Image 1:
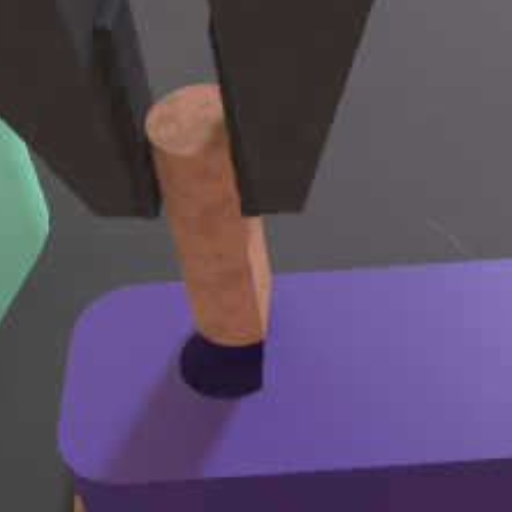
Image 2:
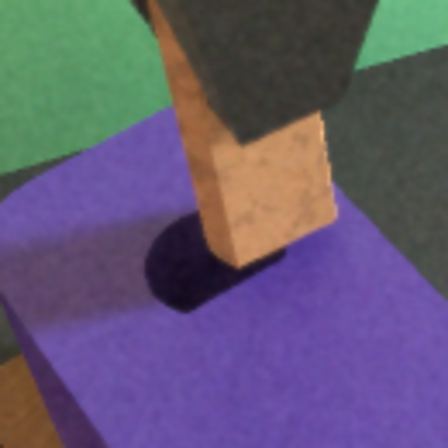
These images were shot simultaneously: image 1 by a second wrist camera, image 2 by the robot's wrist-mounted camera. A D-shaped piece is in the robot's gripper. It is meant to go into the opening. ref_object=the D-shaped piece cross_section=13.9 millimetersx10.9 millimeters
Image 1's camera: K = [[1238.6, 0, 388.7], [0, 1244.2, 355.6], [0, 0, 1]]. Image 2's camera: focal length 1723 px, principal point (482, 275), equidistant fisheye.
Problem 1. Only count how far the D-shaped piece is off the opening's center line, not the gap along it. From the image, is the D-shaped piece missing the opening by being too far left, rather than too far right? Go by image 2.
No

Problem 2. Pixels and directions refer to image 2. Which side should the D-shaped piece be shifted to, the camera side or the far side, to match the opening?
The camera side, 1 mm.

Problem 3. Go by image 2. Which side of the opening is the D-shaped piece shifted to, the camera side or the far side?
The far side, 1 mm.

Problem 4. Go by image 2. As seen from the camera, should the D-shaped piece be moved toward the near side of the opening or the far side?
near

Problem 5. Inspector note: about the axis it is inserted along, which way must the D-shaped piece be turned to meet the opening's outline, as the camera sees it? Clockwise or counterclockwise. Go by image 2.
counterclockwise
